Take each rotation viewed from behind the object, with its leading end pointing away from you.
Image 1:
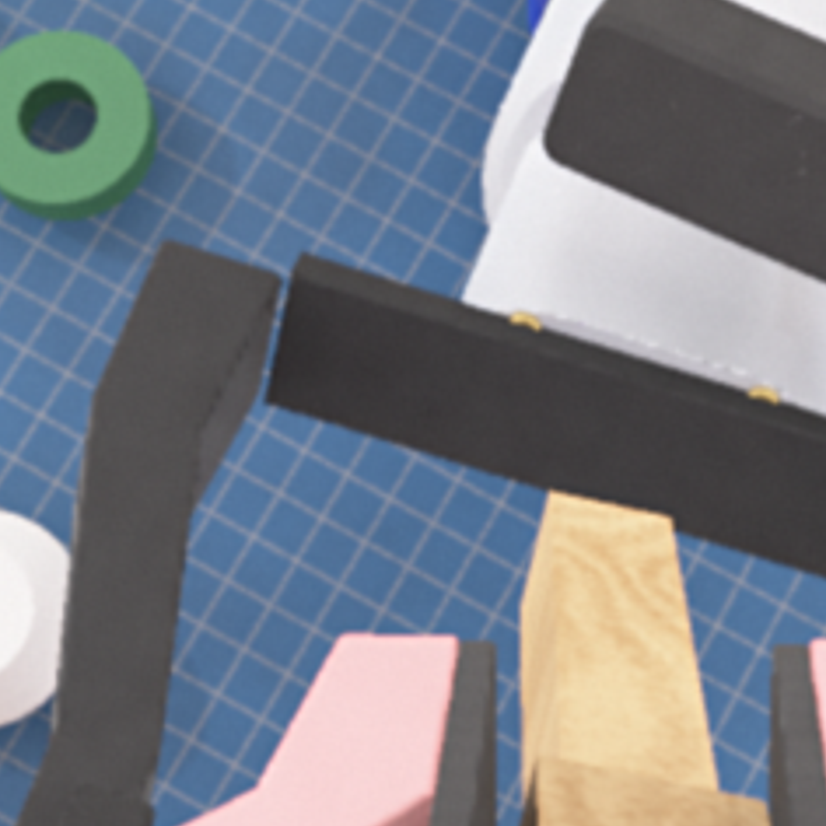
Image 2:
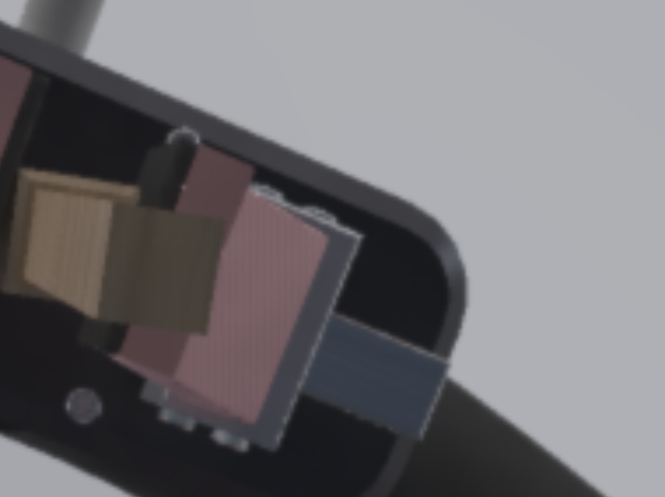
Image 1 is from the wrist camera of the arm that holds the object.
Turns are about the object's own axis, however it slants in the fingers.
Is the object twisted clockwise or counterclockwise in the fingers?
Clockwise
